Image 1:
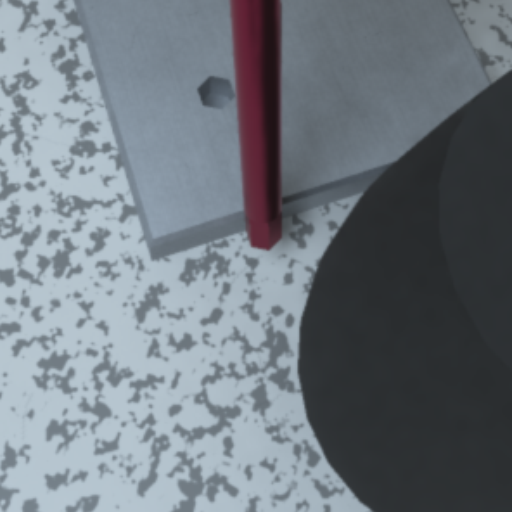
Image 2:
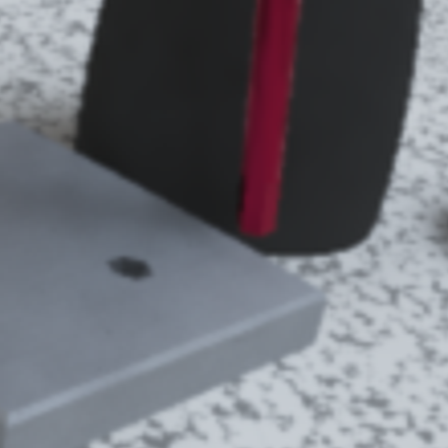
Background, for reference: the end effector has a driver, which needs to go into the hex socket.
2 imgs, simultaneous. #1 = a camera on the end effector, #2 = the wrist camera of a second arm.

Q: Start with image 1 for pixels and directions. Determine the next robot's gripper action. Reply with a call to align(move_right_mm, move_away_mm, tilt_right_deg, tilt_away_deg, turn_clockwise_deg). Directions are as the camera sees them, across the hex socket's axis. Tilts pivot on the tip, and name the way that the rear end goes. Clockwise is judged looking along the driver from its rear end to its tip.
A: align(-10.5, 25.9, 5, -10, -3)
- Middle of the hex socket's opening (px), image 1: (216, 92)
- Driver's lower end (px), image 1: (263, 235)
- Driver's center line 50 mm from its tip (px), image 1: (257, 47)
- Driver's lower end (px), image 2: (254, 227)
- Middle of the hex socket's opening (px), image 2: (130, 267)
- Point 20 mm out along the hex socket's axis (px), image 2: (156, 138)
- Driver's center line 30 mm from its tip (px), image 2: (273, 54)
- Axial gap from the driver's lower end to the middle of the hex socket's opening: 1 mm
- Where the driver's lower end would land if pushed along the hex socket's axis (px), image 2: (253, 231)
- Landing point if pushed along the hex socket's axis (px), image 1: (263, 237)
